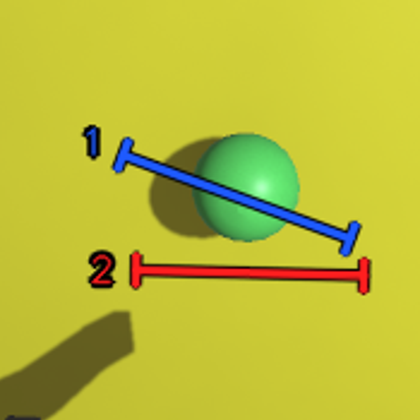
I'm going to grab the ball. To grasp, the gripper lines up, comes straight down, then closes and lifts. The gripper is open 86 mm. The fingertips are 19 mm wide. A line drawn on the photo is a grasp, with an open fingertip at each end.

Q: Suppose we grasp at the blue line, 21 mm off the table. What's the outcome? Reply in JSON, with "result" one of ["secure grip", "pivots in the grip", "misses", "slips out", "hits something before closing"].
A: {"result": "secure grip"}
